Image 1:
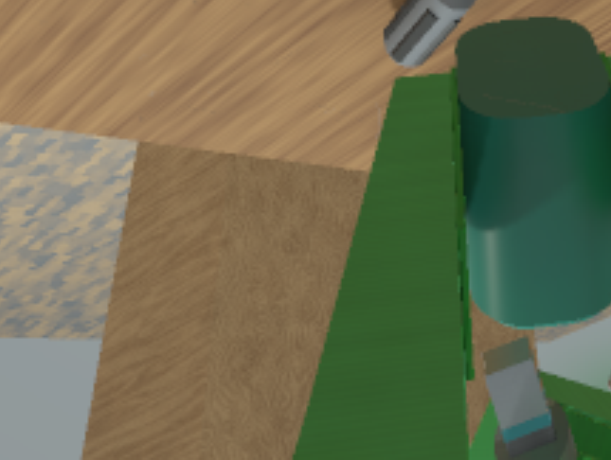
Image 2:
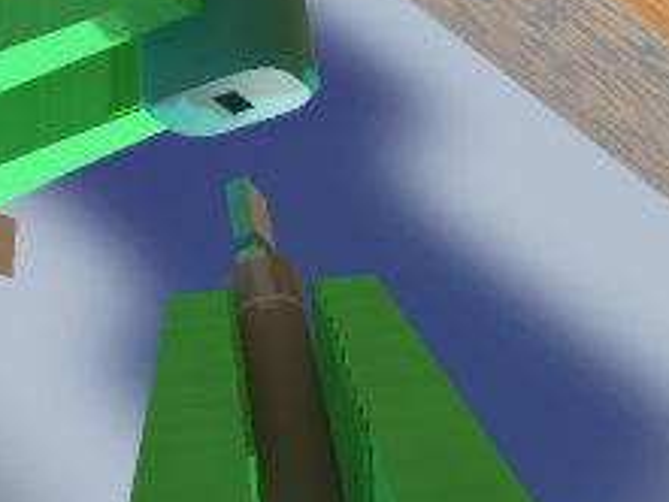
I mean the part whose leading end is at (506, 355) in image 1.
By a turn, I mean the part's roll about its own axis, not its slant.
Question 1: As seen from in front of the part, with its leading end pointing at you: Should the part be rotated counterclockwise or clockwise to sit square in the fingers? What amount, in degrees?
Counterclockwise, 28°

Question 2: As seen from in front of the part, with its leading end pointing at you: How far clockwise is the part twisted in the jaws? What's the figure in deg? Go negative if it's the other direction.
28

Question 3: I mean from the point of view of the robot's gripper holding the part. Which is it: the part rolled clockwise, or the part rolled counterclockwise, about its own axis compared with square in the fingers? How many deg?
Counterclockwise, 28°

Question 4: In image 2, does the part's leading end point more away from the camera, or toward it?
Away
